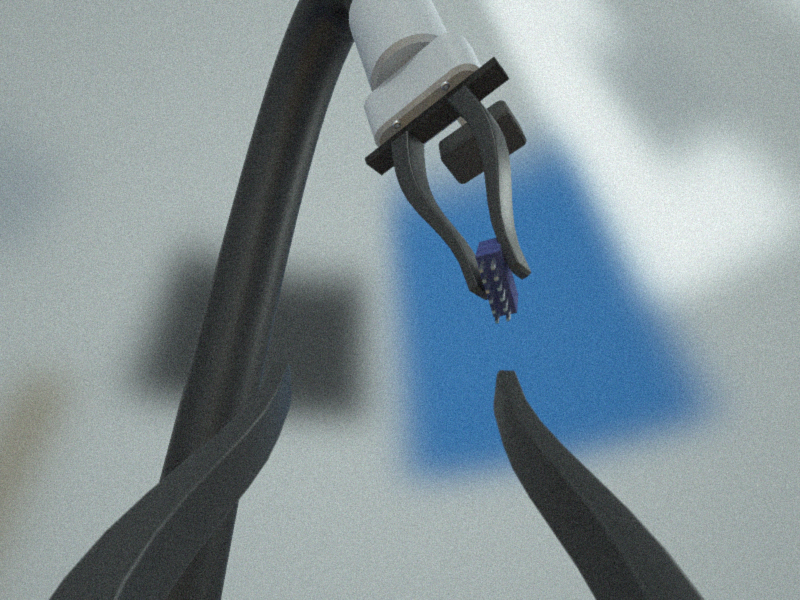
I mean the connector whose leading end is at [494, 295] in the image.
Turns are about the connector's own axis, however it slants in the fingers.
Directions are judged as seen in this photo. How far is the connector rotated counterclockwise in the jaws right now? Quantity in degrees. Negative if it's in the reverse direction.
-18.3
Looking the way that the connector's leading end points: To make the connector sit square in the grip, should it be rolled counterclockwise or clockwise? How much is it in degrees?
clockwise, 18.3°
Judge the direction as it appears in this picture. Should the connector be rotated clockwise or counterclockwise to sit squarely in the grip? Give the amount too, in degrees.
counterclockwise, 18.3°
